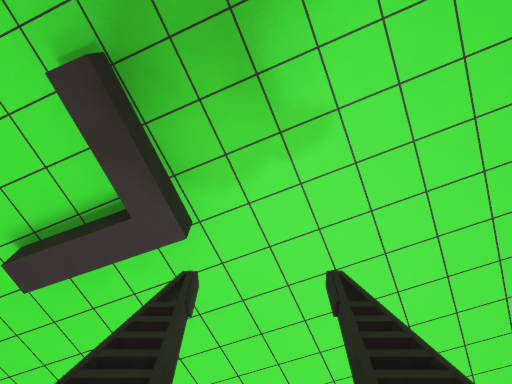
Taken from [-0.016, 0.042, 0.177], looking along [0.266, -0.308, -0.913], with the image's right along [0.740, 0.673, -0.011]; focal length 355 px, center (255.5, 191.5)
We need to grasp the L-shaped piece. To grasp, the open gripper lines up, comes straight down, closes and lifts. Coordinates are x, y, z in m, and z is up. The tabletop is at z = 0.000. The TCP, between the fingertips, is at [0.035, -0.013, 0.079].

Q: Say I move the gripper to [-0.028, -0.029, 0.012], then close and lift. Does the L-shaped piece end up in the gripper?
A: No.

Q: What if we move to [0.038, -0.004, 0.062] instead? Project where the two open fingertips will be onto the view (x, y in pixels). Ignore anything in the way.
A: [225, 239] and [339, 238]

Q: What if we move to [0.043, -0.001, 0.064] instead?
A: [241, 245] and [357, 245]
